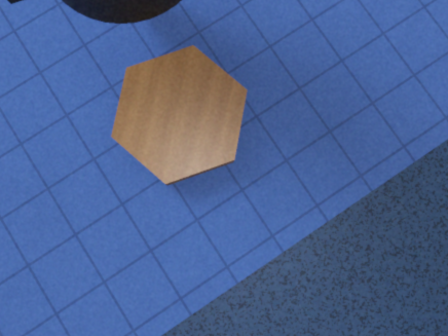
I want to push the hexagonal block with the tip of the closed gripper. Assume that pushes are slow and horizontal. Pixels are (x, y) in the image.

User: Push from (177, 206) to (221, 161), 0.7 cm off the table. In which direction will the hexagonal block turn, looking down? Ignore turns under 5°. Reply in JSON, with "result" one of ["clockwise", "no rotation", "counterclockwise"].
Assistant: {"result": "counterclockwise"}
